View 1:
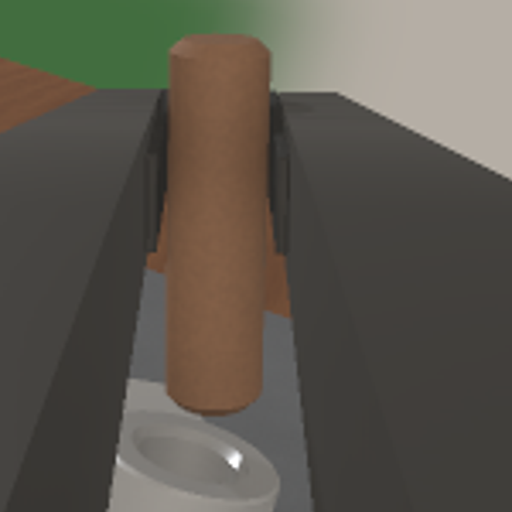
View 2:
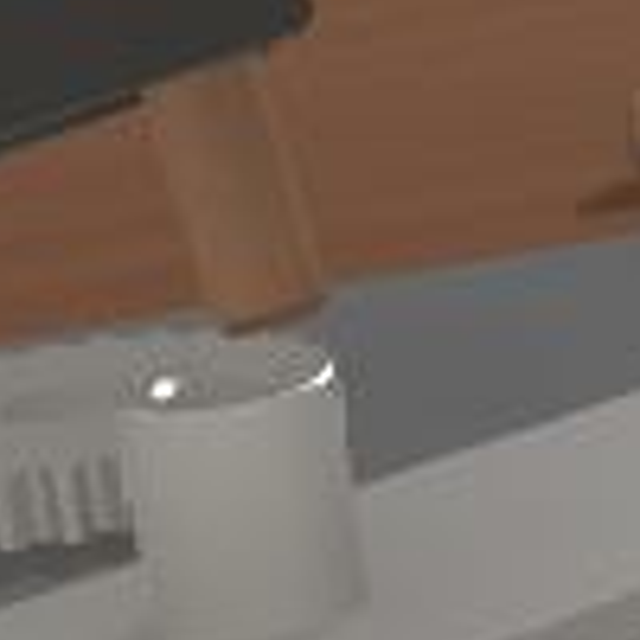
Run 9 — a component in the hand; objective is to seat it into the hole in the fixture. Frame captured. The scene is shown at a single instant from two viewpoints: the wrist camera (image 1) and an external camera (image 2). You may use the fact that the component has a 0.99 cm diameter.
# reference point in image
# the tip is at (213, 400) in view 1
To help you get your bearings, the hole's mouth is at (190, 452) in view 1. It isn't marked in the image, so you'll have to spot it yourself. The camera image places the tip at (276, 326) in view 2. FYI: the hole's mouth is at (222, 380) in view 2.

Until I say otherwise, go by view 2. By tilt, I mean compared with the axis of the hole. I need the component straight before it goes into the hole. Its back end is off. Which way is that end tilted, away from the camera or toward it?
Away from the camera.
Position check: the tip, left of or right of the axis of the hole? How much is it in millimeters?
Right, 5.2 mm
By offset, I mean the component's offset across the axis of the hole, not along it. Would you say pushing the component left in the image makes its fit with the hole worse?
No
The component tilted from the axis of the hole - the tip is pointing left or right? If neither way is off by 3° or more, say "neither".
Right
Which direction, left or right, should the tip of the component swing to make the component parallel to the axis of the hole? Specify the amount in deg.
Left, 7°
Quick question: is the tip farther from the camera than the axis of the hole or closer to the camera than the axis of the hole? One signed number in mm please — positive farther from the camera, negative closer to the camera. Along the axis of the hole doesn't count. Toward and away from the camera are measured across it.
0.2
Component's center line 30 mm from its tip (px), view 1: (219, 112)
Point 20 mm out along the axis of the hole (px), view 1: (249, 262)
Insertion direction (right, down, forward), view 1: [-0.29, 0.95, 0.10]
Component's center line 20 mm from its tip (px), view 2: (204, 95)
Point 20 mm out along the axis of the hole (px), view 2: (181, 147)
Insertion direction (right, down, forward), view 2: [0.13, 0.93, 0.34]
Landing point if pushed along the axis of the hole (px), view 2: (283, 370)
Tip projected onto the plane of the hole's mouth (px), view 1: (202, 435)
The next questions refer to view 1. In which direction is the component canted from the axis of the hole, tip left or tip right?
Right
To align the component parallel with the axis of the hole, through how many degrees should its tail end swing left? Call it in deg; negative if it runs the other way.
-15
